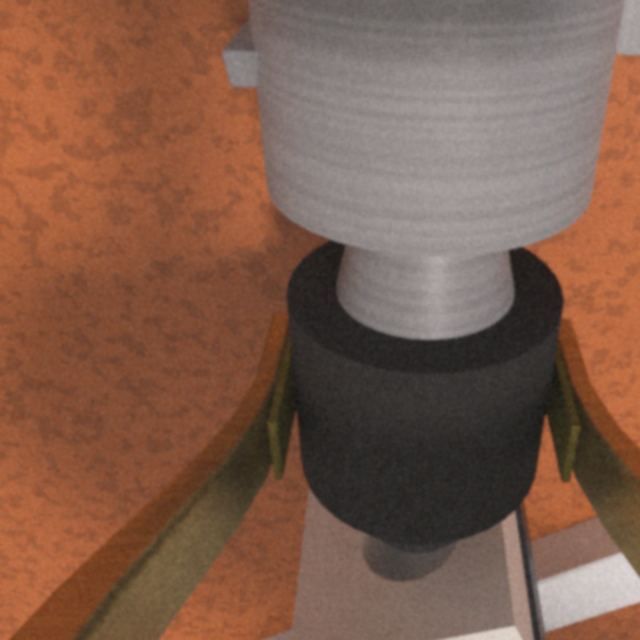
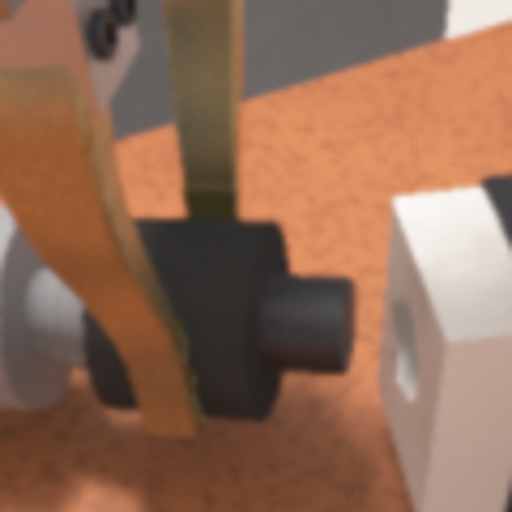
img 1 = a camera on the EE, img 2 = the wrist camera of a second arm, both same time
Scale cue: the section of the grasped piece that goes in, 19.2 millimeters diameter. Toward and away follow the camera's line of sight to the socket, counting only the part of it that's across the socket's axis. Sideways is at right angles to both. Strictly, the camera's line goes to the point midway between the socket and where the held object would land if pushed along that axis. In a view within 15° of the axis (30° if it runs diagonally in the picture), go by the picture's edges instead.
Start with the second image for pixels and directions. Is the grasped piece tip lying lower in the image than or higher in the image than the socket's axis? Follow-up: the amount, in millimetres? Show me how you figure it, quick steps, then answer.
Tip at (349, 327), socket at (404, 348)
Gap along the axis ≈ 9.9 mm
Pushed straight in, it lands at (400, 320)
Its miss has a component of 27.8 px toward the top of the picture
Scale that way ≈ 5.23 px/mm
Offset = 27.8 / 5.23 = 5.3 mm
Answer: higher, 5.3 mm

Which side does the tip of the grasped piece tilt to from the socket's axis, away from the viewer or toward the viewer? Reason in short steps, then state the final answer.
If it were straight, the grasped piece would be seen about 80° from end-on
It's seen about 99° from end-on
Its rear end leans 99 - 80 = 19° away from the viewer, so its tip points toward the viewer
Answer: toward

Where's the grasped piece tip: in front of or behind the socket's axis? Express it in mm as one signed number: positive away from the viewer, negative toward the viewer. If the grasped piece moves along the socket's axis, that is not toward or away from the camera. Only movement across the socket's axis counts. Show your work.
The second image: tip at (349, 327), socket at (404, 348)
The first image: tip at (417, 510), socket at (411, 531)
Let g be the gap along the axis, d the offset away from the second image's camera, and s the offset downward in the second image
s ≈ -5.3 mm
In the second image it looks 10.0 mm out along the axis: 0.98 g + 0.22 d = 10.0
In the first image it looks 2.9 mm across the axis (right is positive): 0.96 d - 0.3 s = 2.9
Solving: g = 9.9 mm, d = 1.4 mm
Answer: 1.4

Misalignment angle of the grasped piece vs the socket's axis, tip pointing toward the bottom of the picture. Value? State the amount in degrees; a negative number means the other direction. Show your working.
Tip at (349, 327)
50 mm back along its center line: (108, 314)
If it were straight, that would be at (92, 358)
The difference has a component of 44.7 px toward the top of the picture
At about 5.09 px/mm, that's 44.7 / 5.09 = 8.8 mm
Its rear end leans asin(8.8 / 50) = 10° that way, so its tip points toward the bottom of the picture
Answer: 10
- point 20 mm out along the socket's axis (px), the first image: (373, 468)
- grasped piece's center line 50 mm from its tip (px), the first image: (426, 270)
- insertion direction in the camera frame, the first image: [0.32, 0.74, 0.59]
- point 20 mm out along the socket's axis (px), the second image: (301, 361)
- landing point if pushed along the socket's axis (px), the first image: (434, 540)
